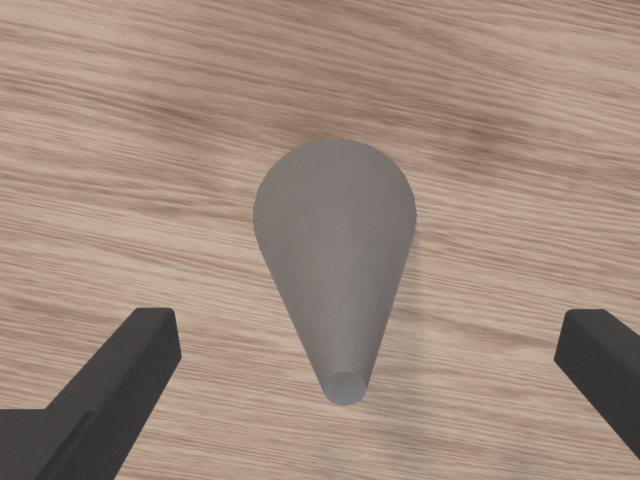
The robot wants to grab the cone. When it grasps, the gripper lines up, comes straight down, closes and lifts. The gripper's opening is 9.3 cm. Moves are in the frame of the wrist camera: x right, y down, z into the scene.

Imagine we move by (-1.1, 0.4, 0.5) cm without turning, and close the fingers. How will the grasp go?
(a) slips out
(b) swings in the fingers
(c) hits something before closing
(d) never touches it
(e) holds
e
